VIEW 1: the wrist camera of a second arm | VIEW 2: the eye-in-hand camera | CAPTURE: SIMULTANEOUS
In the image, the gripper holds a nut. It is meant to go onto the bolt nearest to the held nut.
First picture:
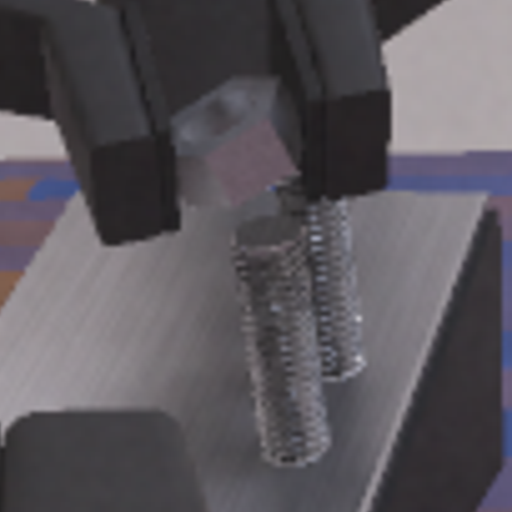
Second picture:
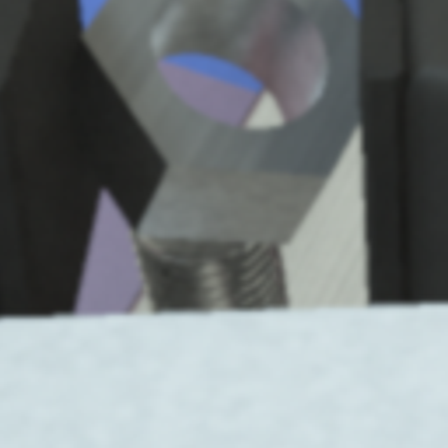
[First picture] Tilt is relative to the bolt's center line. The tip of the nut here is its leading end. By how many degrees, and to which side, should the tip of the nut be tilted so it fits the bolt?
20° to the left
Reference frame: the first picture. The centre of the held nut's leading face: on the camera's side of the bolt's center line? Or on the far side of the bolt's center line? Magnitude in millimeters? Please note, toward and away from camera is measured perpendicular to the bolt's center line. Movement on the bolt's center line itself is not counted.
1 mm to the far side
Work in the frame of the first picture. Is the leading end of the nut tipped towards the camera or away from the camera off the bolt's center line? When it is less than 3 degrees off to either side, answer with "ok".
ok
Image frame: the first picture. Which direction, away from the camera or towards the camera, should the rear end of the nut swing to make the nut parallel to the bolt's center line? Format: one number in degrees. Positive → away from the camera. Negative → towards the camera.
+1
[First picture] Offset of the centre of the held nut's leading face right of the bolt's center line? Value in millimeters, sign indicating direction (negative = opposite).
-1
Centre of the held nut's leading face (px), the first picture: [249, 169]
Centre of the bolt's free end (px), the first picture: [267, 231]
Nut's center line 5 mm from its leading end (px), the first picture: [231, 138]
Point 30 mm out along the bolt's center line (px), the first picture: [239, 14]
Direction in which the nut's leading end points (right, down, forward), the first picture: [0.47, 0.69, 0.55]
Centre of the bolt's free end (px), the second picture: [199, 194]
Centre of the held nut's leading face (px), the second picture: [203, 126]
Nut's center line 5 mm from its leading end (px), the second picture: [225, 82]
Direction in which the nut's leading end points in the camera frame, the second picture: [-0.35, 0.53, 0.77]
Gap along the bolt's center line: 9 mm
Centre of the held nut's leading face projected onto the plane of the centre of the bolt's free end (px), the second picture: [217, 202]
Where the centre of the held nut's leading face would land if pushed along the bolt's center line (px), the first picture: [257, 230]
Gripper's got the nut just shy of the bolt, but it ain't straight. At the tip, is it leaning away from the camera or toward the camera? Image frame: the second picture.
Away
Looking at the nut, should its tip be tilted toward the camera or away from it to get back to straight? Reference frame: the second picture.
toward
